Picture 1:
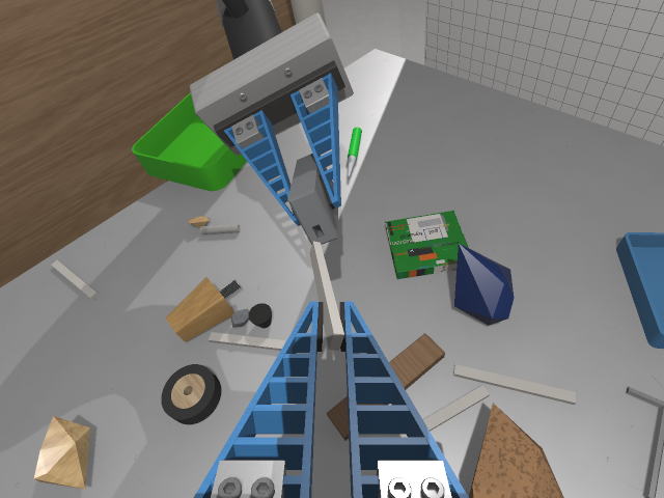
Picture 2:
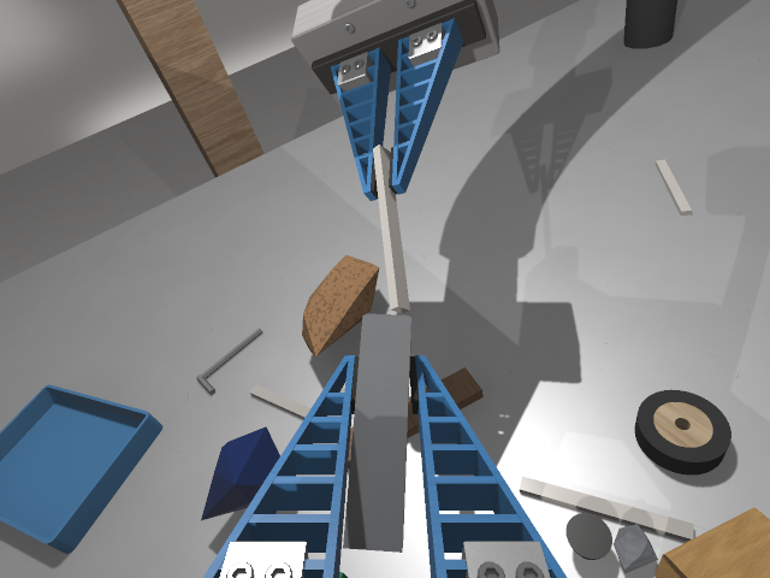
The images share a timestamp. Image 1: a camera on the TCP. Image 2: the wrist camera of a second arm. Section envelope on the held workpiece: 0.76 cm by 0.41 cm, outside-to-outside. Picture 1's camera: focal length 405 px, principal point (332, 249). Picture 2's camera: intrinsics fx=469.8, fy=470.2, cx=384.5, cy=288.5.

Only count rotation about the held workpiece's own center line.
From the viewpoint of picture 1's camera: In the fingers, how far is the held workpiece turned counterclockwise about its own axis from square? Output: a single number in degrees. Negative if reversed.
-15
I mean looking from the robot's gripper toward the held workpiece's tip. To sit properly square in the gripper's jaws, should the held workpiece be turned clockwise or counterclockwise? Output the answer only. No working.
Counterclockwise
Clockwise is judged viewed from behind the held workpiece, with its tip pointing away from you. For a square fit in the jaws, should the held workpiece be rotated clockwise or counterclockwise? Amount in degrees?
Counterclockwise, 15 degrees
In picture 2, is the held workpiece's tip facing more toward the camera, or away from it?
Toward
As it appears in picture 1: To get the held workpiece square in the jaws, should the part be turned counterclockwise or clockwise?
Counterclockwise
